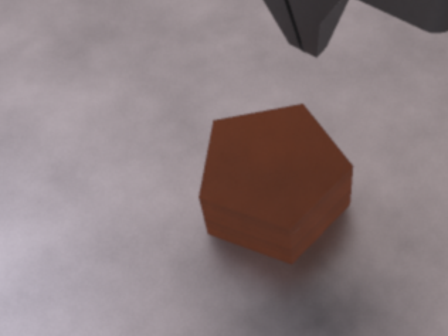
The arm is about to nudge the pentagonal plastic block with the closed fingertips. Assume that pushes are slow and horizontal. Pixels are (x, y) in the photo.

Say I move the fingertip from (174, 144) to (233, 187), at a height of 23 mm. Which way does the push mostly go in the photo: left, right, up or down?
right

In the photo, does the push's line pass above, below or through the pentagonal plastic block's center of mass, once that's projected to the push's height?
Below it

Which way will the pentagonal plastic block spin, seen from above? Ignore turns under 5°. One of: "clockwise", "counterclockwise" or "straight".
counterclockwise
